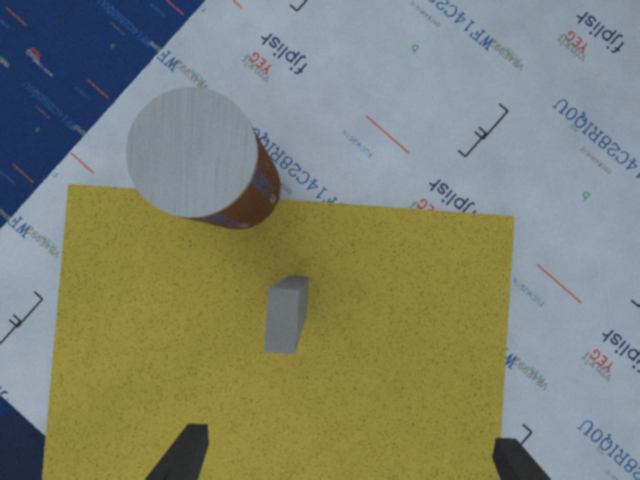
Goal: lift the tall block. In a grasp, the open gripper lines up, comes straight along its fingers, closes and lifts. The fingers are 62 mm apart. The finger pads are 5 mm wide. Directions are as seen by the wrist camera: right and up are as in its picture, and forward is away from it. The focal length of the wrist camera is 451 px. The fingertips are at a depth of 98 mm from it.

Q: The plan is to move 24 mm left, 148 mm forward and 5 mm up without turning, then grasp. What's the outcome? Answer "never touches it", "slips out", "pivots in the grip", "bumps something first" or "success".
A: success
